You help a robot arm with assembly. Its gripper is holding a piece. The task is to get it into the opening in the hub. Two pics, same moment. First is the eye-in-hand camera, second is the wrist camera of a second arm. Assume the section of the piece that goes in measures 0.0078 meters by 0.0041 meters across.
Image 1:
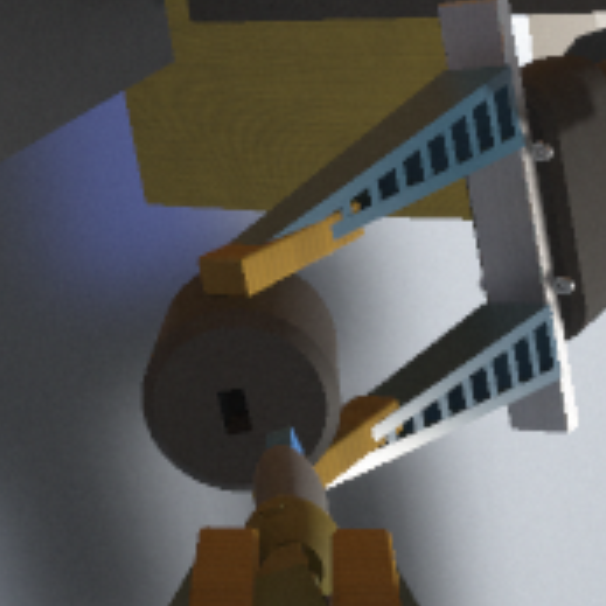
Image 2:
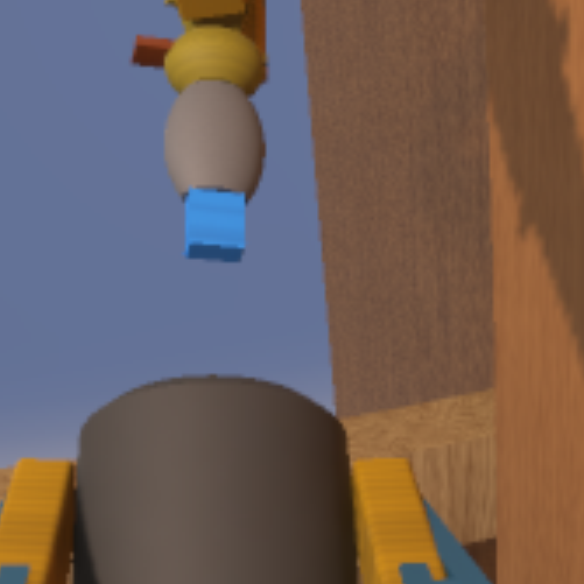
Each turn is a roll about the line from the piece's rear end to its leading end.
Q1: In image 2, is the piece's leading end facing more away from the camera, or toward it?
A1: toward
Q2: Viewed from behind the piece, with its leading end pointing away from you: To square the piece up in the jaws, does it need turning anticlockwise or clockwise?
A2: clockwise
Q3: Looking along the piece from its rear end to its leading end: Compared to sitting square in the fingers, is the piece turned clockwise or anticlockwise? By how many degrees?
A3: anticlockwise, 22°
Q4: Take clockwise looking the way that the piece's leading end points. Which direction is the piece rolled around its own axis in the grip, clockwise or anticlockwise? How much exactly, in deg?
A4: anticlockwise, 22°
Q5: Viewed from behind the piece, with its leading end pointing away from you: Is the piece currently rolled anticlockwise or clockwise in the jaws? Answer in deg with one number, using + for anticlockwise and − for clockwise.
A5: 22
